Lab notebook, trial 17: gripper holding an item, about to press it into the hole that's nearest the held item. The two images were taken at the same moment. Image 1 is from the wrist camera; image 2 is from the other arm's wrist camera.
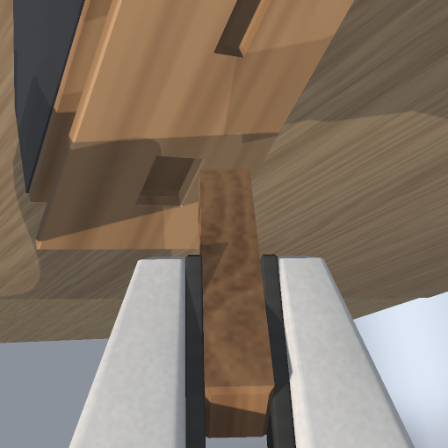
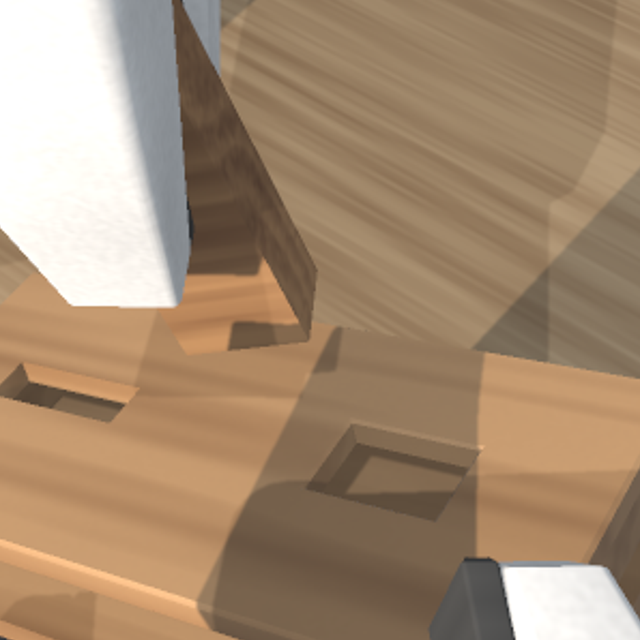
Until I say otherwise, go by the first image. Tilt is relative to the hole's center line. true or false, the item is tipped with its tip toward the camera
false

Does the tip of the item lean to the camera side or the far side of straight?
It leans to the far side, by 8°.

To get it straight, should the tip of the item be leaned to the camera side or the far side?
Lean it 8° to the camera side.

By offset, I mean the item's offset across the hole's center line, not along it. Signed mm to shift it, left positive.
8 mm

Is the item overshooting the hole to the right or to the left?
right

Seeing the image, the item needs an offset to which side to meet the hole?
The left

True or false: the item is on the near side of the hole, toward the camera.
True

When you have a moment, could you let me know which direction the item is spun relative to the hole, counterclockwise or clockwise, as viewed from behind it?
Counterclockwise

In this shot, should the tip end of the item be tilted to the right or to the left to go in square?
It should be tilted to the left.

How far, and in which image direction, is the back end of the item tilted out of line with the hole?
13° to the left
